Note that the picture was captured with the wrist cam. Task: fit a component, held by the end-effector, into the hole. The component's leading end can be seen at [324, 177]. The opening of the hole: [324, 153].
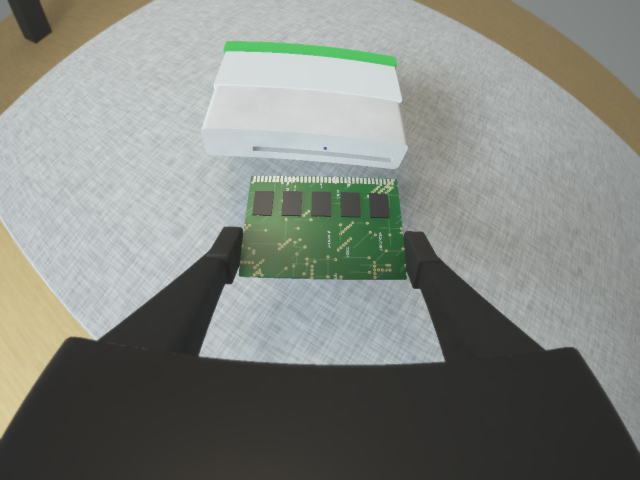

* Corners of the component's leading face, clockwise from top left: [254, 175], [393, 178], [393, 180], [254, 177]
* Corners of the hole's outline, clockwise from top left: [252, 146], [393, 158], [391, 162], [252, 150]
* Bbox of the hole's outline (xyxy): [252, 146, 393, 162]
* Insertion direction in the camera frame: [0.02, -0.91, 0.41]
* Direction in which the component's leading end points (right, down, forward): [0.02, -0.91, 0.41]
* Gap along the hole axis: 0.017 m
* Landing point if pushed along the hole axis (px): [324, 151]
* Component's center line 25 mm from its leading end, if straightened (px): [323, 220]
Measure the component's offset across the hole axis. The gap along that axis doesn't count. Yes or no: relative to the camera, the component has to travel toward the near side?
No
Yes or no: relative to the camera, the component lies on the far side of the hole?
No
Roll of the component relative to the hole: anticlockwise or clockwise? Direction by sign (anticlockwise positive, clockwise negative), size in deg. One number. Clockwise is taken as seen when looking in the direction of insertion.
6
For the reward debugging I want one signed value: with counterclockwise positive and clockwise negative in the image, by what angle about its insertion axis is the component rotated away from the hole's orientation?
6°
